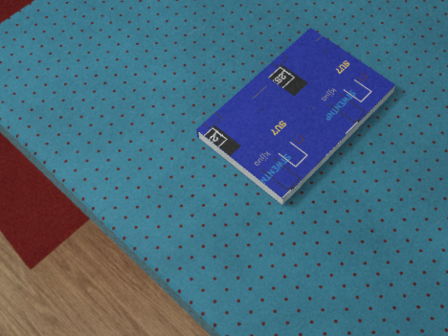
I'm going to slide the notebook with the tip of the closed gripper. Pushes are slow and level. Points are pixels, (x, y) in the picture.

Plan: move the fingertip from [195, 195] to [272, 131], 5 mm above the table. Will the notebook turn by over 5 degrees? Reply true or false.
false
